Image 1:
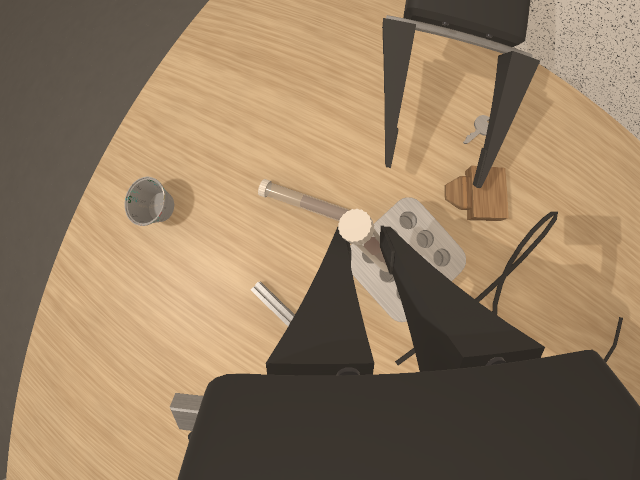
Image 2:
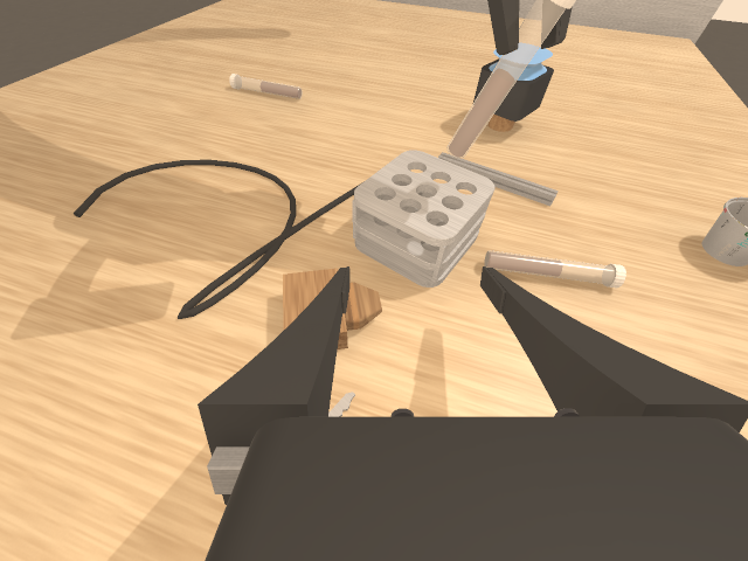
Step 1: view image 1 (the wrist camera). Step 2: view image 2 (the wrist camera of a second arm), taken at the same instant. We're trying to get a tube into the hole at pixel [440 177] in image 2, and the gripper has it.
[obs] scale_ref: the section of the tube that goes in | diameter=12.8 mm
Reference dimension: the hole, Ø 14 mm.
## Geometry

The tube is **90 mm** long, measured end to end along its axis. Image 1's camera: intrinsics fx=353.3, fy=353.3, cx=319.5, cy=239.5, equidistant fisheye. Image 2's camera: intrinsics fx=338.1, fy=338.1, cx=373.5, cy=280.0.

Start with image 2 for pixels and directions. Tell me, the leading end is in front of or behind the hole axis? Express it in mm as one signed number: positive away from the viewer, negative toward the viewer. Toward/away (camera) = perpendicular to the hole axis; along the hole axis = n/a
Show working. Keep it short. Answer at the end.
Leading end at (455, 152), hole at (440, 177)
Gap along the axis ≈ 22.9 mm
Pushed straight in, it lands at (447, 183)
Its miss has a component of 4.8 px toward the viewer
Scale that way ≈ 0.84 px/mm
Offset = 4.8 / 0.84 = 5.7 mm
Answer: -5.7
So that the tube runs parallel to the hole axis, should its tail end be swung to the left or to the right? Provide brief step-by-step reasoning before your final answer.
Leading end at (455, 152)
50 mm back along its center line: (505, 74)
If it were straight, that would be at (476, 62)
The difference has a component of 31.4 px to the right
At about 2.0 px/mm, that's 31.4 / 2.0 = 15.7 mm
Its tail end leans asin(15.7 / 50) = 18° that way, so its leading end points to the left
Answer: left
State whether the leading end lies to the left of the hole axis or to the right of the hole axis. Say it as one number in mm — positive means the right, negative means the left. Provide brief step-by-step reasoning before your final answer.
Leading end at (455, 152), hole at (440, 177)
Gap along the axis ≈ 22.9 mm
Pushed straight in, it lands at (447, 183)
Its miss has a component of 8.3 px to the right
Scale that way ≈ 1.47 px/mm
Offset = 8.3 / 1.47 = 5.6 mm
Answer: 5.6
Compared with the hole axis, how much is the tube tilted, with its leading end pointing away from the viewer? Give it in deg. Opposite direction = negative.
3
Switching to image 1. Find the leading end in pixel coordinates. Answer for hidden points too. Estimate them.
(387, 263)
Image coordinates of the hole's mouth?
(388, 273)
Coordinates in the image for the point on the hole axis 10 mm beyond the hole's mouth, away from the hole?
(389, 273)
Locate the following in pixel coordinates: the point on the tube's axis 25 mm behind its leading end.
(381, 255)
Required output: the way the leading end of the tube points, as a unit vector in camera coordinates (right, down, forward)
[0.35, 0.26, 0.90]
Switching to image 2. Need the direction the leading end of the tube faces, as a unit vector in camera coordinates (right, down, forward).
[-0.32, 0.49, 0.81]
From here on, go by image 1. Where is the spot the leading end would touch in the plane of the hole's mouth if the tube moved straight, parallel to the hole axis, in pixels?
(385, 263)
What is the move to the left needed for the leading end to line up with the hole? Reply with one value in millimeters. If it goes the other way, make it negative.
-2.5
